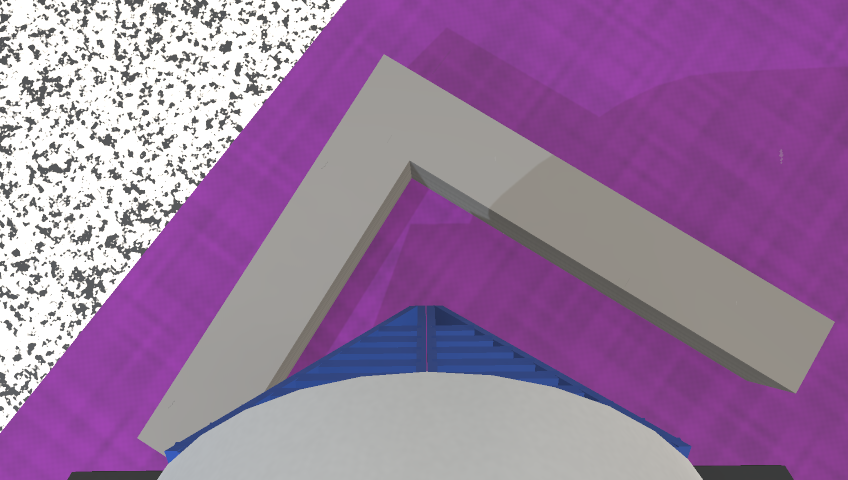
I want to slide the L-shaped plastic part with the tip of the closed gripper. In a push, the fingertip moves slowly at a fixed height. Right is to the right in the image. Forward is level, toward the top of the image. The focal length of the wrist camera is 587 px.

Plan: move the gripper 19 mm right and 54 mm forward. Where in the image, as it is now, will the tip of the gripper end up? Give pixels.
[514, 63]

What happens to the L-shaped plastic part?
It slides along with almost no turn.

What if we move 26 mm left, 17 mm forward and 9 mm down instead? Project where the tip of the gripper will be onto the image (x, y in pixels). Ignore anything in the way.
[308, 240]

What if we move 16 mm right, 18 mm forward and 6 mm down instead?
[497, 232]

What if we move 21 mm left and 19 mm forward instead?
[325, 225]
